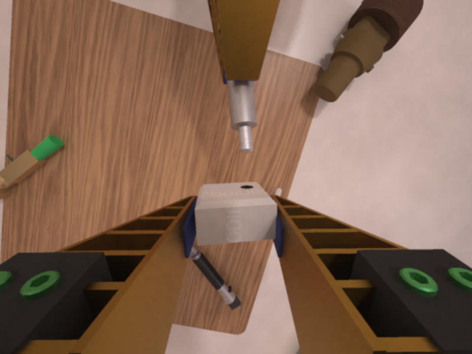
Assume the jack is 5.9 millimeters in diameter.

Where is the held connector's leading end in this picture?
[246, 152]
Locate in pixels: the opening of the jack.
[246, 187]
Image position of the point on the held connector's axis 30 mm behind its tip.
[239, 82]
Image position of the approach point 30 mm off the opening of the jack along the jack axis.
[246, 117]
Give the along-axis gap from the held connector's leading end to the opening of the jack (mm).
15.9 mm
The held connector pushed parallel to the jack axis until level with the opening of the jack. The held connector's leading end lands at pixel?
[246, 189]
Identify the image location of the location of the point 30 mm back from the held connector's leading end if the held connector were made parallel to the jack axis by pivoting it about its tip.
[245, 72]
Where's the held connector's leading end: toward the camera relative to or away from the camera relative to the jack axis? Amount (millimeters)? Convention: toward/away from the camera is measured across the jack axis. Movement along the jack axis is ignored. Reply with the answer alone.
toward, 3.3 mm
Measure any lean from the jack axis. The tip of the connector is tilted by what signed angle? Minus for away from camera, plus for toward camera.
+17°
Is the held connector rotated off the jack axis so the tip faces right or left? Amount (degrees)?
right, 5°
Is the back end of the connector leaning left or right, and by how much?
Left, 5°
